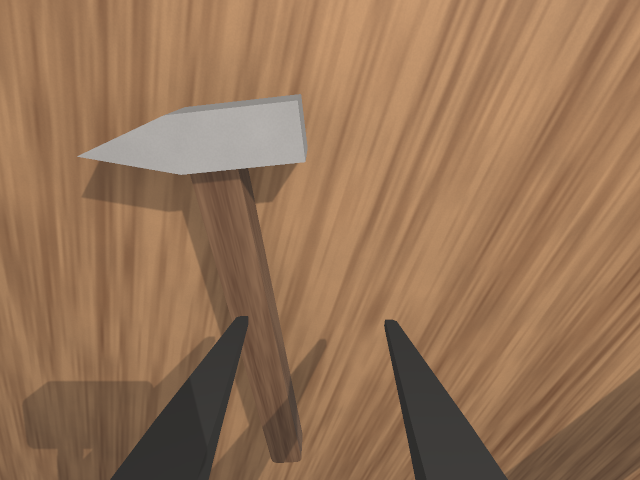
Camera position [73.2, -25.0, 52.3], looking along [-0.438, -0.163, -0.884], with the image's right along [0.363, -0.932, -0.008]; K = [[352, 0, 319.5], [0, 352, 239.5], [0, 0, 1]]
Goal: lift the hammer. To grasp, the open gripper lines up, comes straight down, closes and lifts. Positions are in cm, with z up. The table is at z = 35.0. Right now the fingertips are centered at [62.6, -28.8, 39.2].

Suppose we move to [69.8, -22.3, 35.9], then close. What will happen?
A finger hits the hammer on the way in.
